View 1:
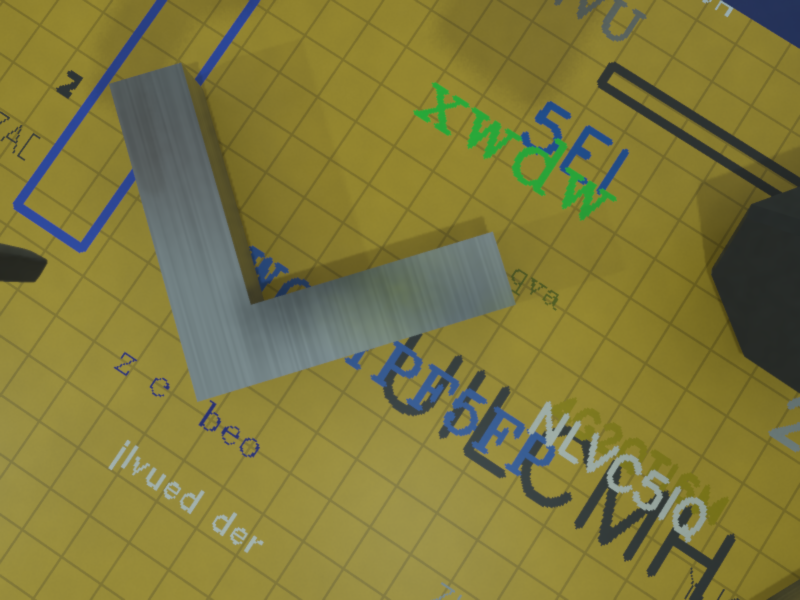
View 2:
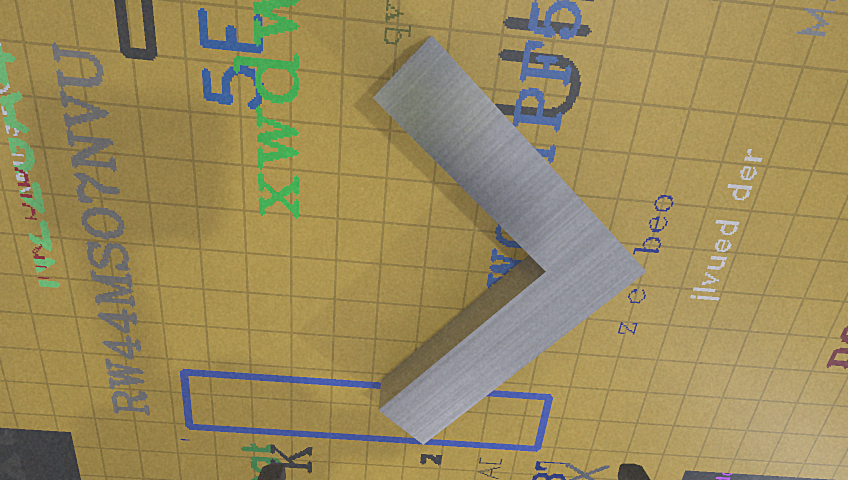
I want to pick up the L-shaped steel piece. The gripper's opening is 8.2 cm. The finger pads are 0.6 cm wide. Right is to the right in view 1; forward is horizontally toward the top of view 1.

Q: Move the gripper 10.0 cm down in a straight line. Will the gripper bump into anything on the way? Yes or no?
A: Yes
